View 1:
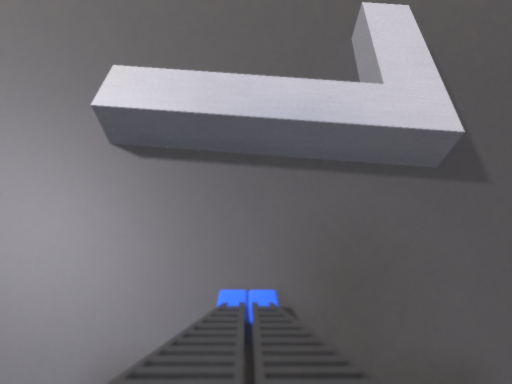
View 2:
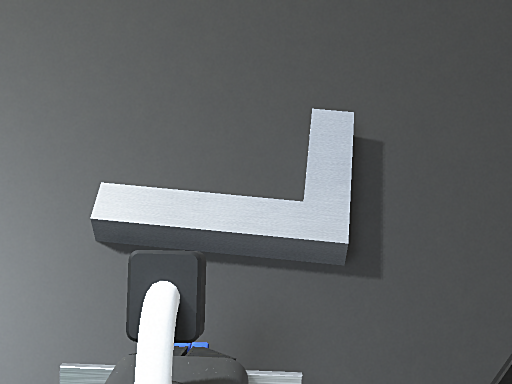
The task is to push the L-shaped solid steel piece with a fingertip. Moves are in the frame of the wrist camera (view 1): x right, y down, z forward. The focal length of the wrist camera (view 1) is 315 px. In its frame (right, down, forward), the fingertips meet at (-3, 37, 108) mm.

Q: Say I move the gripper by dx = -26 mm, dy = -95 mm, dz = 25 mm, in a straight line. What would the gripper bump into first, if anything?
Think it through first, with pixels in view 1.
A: Path of the gripper's tip: (248, 300) to (187, 54)
Height above the table: 5 mm to 38 mm
Nothing is in the way.
Answer: Nothing
